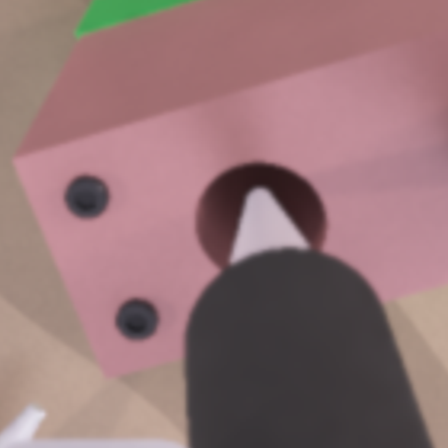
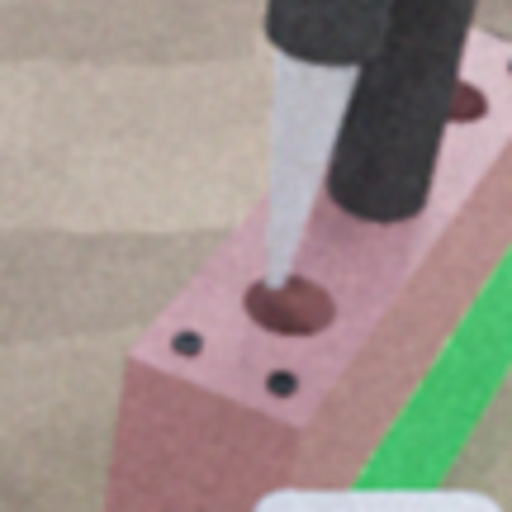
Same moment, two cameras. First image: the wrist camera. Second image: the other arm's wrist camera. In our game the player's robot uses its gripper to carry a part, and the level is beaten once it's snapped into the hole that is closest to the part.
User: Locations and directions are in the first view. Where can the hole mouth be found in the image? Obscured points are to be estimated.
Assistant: (261, 223)
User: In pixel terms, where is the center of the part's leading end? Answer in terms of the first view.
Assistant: (259, 200)
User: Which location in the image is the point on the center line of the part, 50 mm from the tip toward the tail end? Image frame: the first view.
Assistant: (302, 420)
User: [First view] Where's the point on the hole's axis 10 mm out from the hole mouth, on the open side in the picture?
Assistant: (252, 269)
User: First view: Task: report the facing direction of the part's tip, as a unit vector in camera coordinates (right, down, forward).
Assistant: [-0.11, -0.27, 0.96]
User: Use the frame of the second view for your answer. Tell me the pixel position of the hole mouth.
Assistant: (289, 305)
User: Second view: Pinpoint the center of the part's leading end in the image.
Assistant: (274, 283)
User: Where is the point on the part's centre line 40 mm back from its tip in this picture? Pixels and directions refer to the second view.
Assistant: (326, 13)
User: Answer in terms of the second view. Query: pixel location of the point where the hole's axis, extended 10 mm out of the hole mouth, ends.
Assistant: (301, 248)
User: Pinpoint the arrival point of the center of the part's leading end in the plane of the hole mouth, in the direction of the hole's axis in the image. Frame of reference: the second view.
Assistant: (272, 292)
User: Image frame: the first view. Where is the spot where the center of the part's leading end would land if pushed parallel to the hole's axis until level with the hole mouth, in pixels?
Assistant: (260, 193)
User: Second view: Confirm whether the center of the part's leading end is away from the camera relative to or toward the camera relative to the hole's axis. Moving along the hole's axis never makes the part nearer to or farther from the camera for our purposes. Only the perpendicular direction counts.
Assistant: Away
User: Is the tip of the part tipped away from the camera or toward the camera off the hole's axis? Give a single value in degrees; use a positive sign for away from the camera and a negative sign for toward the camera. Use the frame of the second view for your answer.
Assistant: -10
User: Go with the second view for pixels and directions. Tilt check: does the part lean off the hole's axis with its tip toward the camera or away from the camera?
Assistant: Toward
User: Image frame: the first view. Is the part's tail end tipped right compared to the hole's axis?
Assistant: Yes
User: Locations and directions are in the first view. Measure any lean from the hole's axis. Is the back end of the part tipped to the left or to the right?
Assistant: right
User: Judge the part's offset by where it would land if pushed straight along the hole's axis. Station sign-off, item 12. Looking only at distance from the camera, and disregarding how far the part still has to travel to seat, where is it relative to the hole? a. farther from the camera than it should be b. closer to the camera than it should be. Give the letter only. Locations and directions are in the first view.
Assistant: b
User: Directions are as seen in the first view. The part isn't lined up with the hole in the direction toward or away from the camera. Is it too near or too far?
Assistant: Too near
